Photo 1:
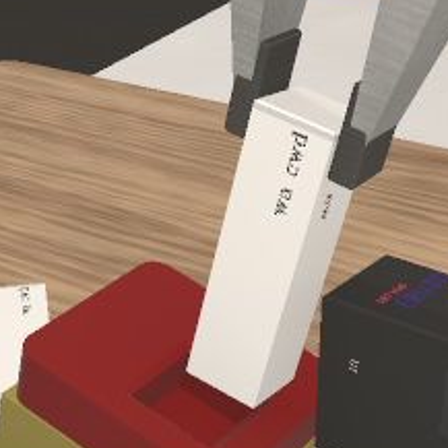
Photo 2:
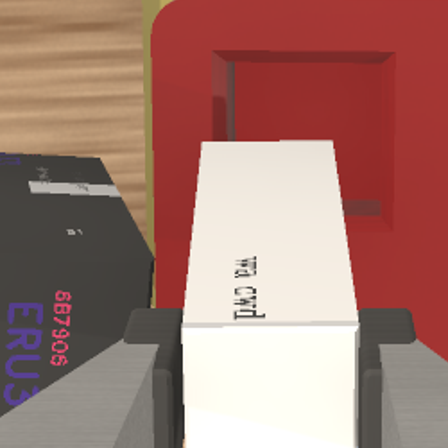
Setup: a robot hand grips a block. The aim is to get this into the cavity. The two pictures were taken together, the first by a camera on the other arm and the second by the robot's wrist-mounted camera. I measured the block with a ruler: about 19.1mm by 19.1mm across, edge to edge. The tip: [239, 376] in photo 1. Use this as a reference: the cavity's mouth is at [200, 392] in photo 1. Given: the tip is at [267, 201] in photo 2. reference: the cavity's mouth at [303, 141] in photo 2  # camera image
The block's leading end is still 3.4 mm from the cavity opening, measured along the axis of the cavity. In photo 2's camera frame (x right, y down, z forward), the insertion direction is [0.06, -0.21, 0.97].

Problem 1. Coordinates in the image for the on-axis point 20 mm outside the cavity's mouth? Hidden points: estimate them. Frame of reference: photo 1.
[218, 329]
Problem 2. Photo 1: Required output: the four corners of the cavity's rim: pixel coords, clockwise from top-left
[132, 389], [189, 346], [265, 395], [211, 443]
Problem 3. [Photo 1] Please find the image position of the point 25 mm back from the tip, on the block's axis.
[265, 286]
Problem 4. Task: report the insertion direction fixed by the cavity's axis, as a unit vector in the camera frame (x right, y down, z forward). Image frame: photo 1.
[-0.21, 0.71, 0.67]
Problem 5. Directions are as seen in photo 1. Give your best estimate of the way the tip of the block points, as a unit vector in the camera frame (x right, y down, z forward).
[-0.21, 0.81, 0.55]
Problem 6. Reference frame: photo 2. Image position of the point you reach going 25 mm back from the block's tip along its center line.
[269, 264]
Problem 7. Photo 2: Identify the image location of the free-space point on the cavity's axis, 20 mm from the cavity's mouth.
[294, 166]
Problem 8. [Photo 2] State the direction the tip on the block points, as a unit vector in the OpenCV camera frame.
[-0.03, -0.34, 0.94]
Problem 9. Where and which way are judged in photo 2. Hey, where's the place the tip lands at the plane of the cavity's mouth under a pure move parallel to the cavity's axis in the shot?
[269, 196]
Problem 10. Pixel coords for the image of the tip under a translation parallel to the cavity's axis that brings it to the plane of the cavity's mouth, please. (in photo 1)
[236, 387]
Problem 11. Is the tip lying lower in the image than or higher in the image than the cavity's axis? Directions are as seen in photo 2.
lower
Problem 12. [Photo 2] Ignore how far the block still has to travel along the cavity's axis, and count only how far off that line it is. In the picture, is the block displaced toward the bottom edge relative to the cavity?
Yes
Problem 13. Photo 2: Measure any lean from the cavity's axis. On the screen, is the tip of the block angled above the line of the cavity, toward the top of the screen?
Yes
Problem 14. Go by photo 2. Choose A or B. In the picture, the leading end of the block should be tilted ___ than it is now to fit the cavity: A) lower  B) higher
A
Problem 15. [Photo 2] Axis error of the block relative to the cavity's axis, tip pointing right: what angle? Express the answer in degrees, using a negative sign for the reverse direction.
-5.0
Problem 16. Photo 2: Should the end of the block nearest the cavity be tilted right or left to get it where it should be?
right
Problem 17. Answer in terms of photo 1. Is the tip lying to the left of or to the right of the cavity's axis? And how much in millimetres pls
8.0 mm right
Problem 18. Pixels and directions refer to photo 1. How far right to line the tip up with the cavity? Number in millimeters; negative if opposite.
-8.0
